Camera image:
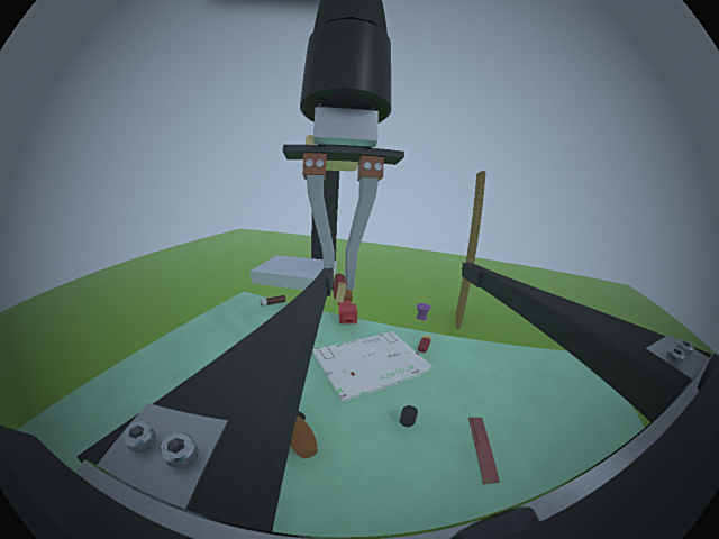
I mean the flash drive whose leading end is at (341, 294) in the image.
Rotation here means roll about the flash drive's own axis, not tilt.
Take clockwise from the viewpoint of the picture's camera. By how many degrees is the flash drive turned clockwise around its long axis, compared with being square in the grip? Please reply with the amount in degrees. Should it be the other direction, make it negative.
11
